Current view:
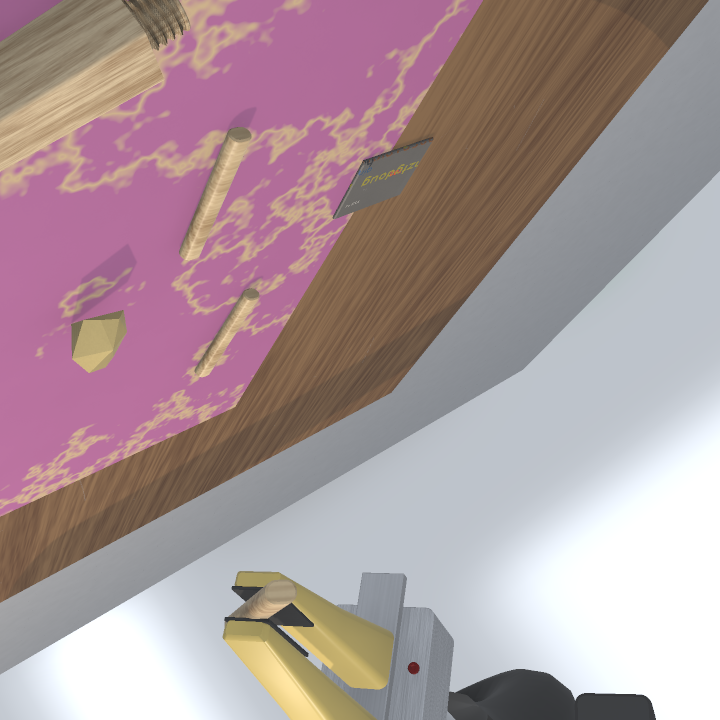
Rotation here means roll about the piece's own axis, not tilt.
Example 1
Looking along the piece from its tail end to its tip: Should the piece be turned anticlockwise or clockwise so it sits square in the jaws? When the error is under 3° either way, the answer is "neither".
anticlockwise
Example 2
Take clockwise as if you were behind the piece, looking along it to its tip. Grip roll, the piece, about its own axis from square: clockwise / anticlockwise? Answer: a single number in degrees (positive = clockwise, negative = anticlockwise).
17
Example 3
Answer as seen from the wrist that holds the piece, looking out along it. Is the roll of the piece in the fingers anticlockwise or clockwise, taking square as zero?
clockwise
